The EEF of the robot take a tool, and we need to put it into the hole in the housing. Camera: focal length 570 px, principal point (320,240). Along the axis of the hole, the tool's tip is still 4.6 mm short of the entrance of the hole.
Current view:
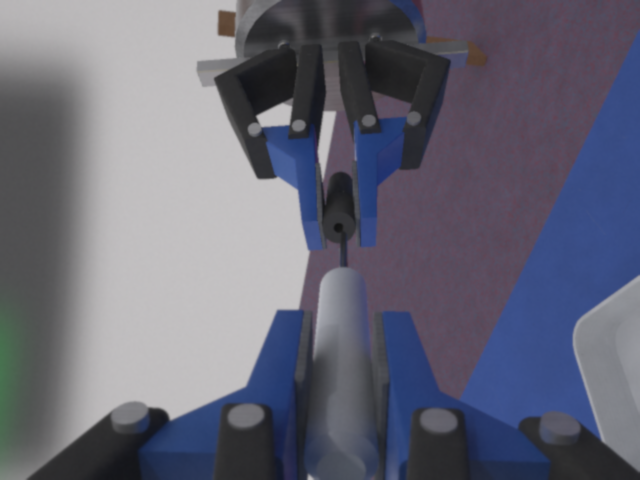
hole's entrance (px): (338,227)
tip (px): (343,231)
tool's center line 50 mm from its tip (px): (342,309)
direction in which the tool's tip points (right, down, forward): [0.04, -0.37, 0.93]
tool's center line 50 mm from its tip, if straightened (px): (343,299)
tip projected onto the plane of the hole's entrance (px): (343,227)
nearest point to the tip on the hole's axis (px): (338,232)
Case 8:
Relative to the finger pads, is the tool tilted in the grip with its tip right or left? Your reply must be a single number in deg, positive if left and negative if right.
0
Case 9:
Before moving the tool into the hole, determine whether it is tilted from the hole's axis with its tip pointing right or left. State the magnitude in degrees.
0 degrees
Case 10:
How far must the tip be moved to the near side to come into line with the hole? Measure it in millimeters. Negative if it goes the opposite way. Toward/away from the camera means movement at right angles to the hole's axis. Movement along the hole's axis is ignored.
-0.3
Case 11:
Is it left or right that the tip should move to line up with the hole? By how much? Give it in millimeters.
left, 1.6 mm
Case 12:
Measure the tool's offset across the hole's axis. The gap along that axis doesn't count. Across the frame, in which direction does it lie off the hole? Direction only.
right
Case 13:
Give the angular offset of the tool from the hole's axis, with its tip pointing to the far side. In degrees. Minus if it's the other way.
-3
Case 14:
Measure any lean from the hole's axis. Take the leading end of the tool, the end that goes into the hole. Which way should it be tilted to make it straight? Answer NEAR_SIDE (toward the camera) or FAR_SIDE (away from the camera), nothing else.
FAR_SIDE
